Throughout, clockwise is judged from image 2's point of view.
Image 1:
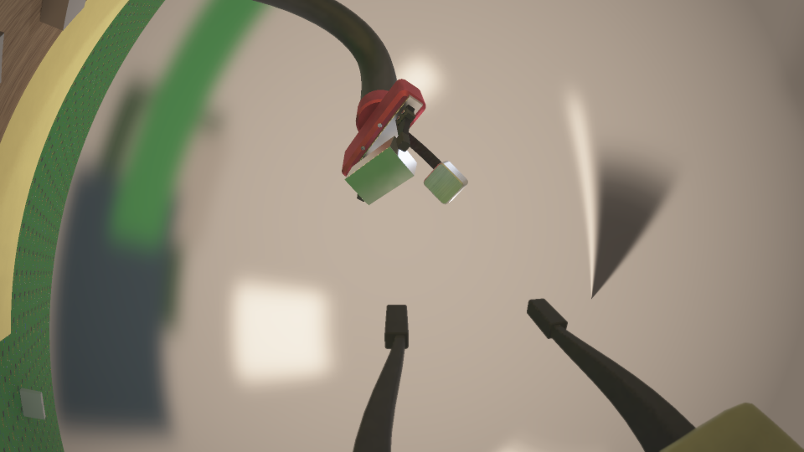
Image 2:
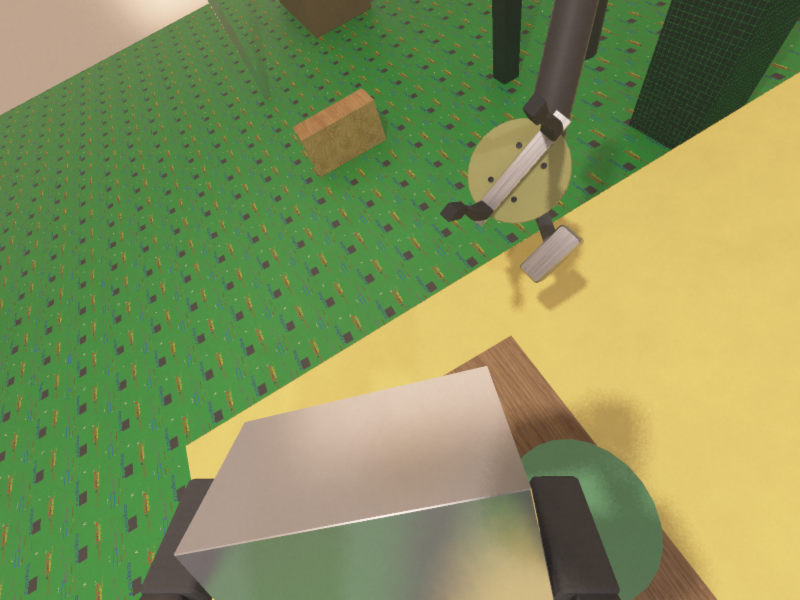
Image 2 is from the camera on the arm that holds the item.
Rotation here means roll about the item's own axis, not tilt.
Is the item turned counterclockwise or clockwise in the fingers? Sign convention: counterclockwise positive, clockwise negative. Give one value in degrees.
+15
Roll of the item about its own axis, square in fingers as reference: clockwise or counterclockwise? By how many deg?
counterclockwise, 15°
